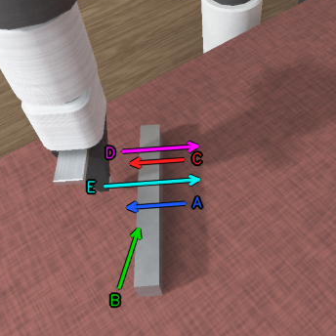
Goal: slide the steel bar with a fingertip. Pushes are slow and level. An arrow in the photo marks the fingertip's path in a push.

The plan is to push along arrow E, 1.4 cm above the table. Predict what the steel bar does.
It slides, and turns clockwise by about 40° (seen from above).
